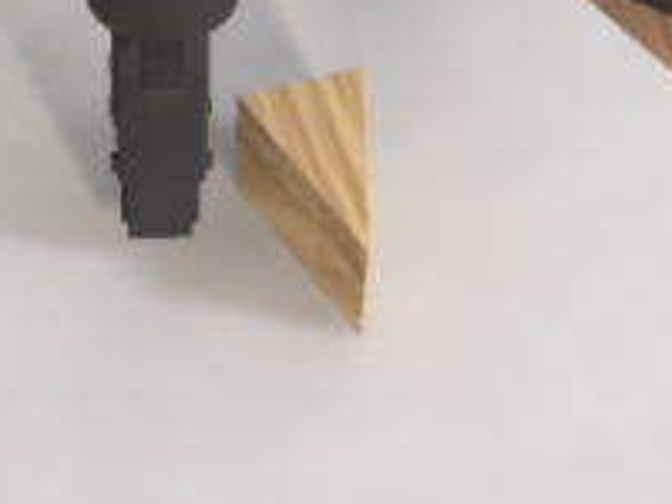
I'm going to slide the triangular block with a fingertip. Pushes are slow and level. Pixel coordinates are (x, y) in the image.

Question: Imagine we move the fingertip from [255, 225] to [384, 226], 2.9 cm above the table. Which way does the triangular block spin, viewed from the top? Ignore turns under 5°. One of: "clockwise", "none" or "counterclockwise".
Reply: counterclockwise
